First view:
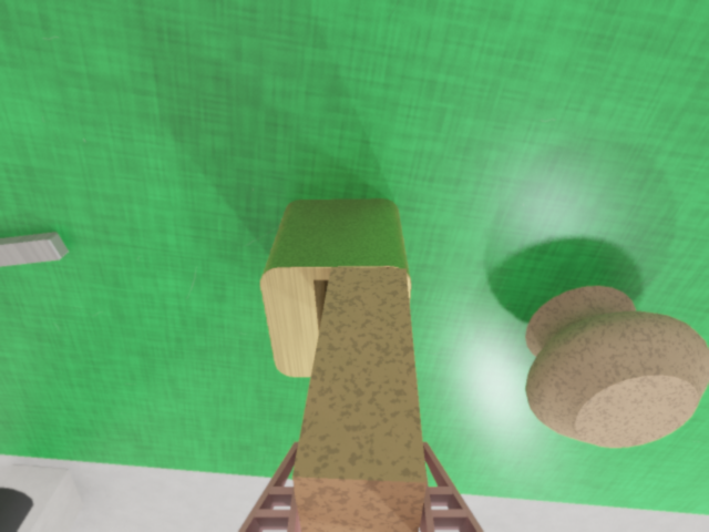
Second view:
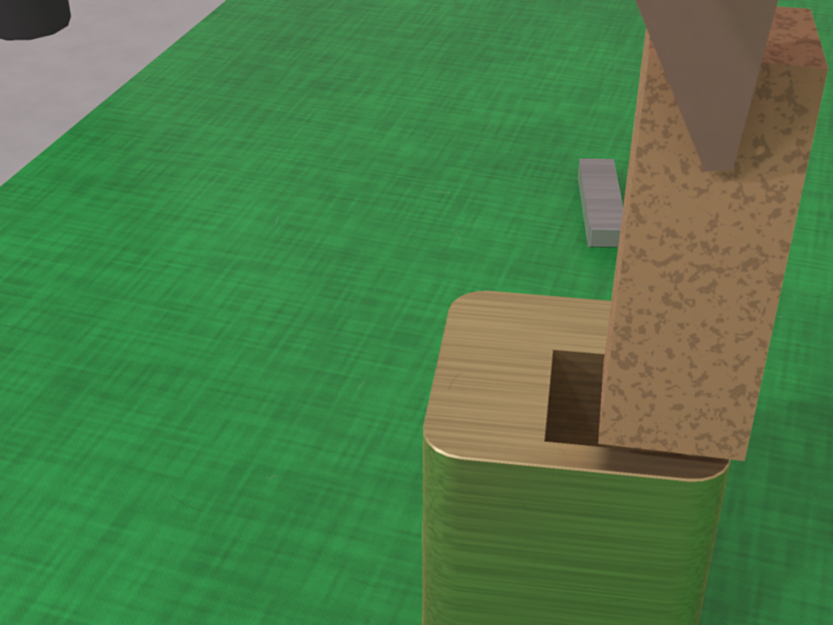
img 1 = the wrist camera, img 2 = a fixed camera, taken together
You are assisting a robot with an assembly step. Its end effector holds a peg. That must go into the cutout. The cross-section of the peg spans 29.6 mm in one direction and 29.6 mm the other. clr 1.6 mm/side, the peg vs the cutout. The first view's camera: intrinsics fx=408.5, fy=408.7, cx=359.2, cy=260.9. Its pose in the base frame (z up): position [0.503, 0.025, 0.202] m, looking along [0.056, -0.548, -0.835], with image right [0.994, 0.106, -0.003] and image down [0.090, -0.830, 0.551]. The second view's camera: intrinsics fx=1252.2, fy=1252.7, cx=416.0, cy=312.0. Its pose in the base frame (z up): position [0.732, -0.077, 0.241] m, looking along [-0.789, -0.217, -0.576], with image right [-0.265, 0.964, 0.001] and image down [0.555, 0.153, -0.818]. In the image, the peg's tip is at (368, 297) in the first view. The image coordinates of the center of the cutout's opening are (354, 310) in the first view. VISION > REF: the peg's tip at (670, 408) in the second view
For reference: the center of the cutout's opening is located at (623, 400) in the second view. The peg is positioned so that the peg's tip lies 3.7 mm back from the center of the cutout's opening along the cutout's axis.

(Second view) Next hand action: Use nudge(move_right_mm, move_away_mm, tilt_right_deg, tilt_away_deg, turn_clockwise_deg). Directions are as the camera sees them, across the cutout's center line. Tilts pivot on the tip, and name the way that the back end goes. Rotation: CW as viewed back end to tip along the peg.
nudge(-10.3, 5.2, -1, -2, -1)
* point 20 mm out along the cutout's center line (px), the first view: (353, 343)
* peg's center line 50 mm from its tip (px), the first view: (364, 396)
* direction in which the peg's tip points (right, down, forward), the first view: [0.04, -0.54, 0.84]
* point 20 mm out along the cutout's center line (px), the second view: (632, 326)
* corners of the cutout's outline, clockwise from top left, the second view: (552, 349), (695, 362), (701, 456), (544, 441)
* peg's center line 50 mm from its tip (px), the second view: (704, 202)
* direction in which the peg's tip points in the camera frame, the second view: [-0.02, 0.84, 0.54]
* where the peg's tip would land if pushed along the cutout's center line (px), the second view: (668, 422)
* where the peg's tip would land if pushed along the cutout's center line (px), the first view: (368, 292)
